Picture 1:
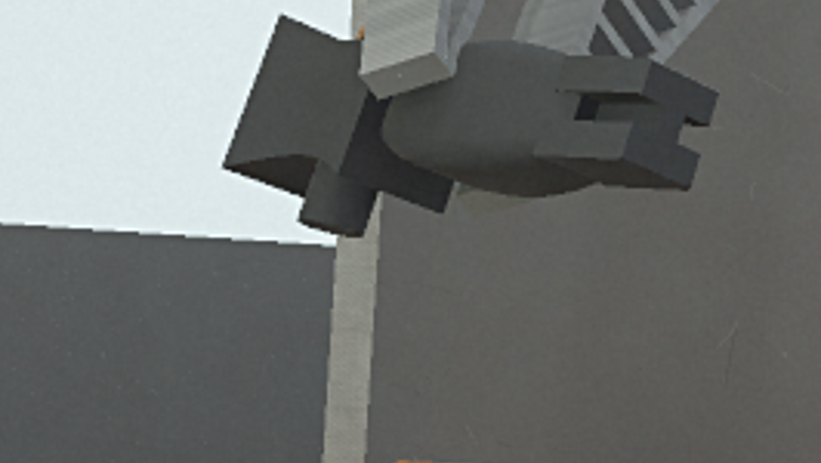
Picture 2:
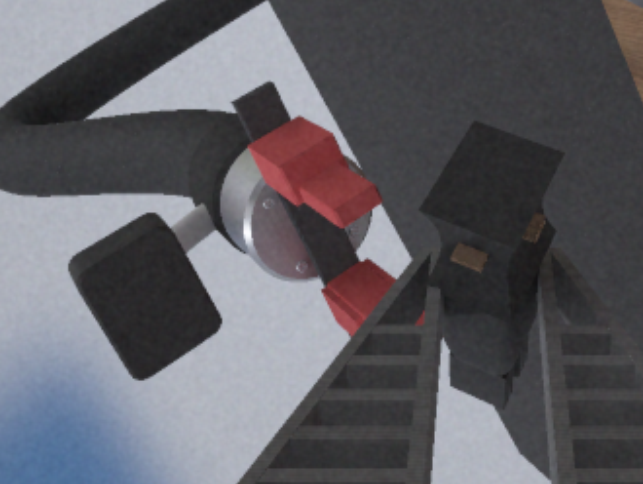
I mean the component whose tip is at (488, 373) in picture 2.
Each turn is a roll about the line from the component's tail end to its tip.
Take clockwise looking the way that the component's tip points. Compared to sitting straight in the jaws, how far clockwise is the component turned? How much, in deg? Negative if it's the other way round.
25

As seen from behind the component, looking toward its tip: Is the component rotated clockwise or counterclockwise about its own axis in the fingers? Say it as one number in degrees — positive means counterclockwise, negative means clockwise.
-25

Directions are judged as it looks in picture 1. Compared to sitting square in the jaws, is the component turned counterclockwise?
Yes

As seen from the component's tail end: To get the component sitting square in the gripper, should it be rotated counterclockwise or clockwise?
Counterclockwise
